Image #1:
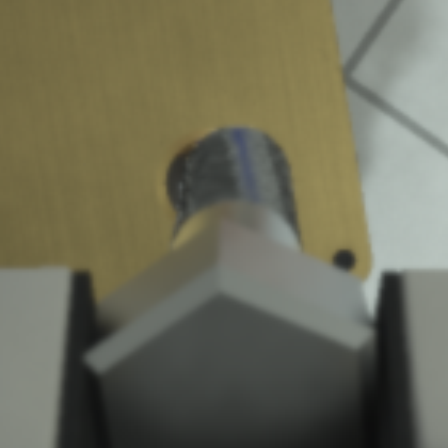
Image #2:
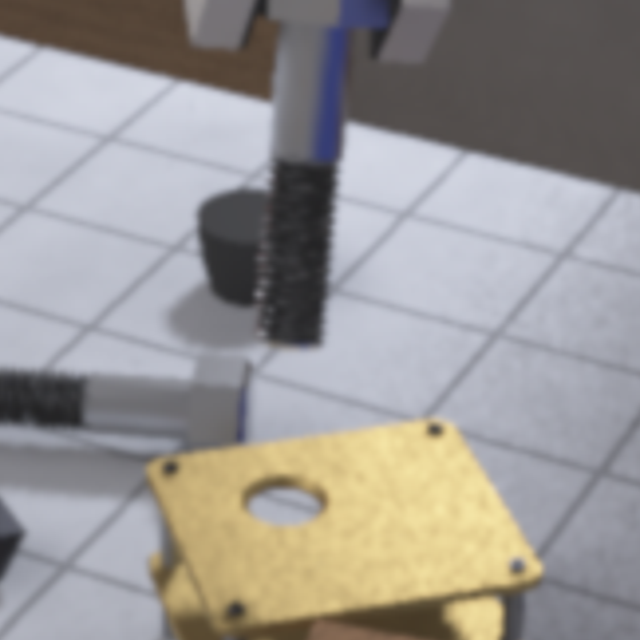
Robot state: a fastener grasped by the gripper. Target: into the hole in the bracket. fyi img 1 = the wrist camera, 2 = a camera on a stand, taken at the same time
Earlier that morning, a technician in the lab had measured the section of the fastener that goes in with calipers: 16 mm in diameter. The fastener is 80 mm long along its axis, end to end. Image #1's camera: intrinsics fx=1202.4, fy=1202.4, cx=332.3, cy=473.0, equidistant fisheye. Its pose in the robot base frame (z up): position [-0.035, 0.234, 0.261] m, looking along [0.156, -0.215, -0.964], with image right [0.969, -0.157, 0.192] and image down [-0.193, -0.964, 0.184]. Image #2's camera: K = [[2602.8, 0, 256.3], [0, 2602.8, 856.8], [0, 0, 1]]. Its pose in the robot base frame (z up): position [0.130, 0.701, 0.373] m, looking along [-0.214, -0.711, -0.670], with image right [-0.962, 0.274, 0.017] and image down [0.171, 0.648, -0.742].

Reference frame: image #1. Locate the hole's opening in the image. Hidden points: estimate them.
(211, 182)
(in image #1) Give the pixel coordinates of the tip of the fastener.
(236, 174)
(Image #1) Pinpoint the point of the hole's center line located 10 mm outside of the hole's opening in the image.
(216, 179)
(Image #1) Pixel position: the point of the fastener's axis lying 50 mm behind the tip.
(235, 299)
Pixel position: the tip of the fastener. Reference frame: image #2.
(288, 342)
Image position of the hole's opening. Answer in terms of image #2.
(285, 499)
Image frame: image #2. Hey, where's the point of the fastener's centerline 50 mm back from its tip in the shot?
(311, 98)
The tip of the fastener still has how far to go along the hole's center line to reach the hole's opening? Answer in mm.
39 mm
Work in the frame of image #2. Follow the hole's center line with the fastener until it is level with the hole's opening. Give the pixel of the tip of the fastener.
(284, 497)
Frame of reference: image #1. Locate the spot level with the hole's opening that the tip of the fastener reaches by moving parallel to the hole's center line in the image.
(212, 188)
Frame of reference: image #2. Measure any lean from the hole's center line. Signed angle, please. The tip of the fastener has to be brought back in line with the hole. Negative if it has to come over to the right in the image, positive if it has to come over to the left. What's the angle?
-4°
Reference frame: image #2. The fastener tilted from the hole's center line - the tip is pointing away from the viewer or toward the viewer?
Toward
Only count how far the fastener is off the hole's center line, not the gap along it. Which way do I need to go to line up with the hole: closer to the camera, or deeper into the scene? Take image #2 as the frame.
Closer to the camera.
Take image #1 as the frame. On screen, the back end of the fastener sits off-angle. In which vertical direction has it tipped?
Down
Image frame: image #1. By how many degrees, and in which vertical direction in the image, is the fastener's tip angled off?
19° up
